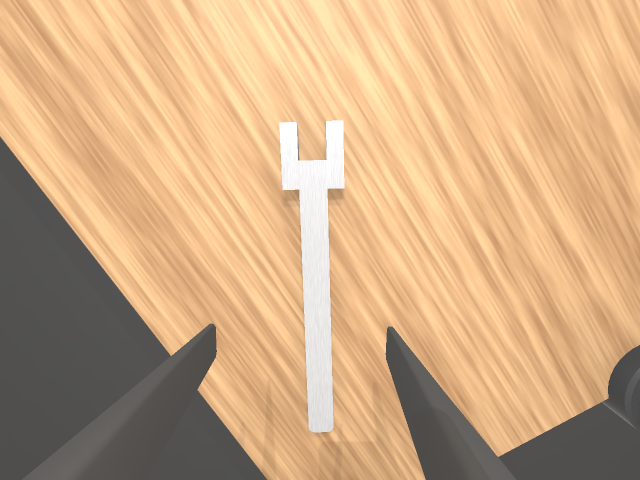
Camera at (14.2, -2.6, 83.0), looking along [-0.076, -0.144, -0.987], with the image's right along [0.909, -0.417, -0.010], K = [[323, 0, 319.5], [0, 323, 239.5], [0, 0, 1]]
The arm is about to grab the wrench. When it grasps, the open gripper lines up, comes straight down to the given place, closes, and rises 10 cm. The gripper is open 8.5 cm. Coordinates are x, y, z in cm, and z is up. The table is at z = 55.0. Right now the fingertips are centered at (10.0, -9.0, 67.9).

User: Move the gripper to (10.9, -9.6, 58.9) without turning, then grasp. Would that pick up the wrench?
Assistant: No

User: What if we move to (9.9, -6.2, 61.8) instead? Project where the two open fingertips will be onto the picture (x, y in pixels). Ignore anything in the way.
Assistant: (224, 262) and (350, 264)

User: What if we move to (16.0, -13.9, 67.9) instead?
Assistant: (364, 376) and (532, 379)

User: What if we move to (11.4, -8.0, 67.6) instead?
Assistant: (233, 308) and (402, 310)

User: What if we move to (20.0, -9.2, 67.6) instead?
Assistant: (401, 259) and (576, 262)
